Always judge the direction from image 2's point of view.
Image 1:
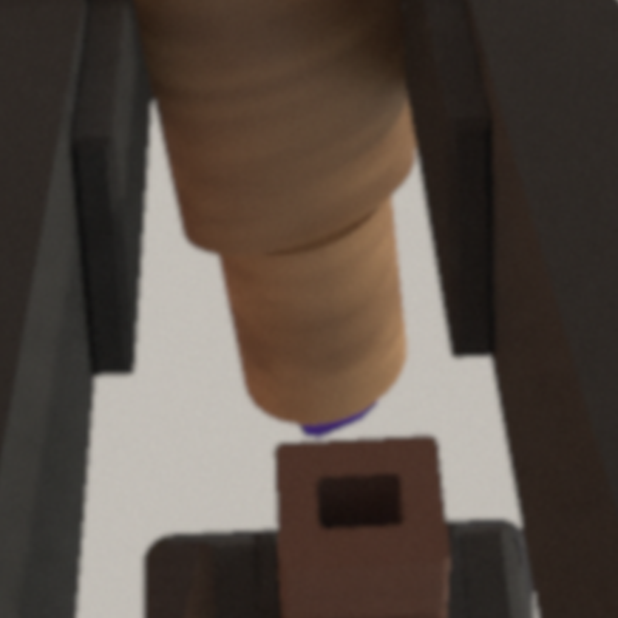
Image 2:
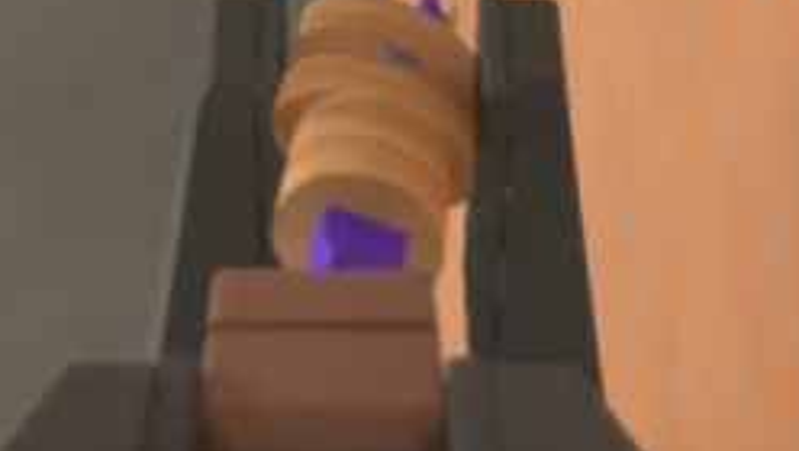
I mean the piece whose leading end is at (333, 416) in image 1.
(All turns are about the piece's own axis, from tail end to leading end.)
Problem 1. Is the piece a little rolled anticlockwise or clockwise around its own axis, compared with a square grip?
clockwise

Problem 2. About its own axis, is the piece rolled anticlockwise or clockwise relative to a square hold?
clockwise
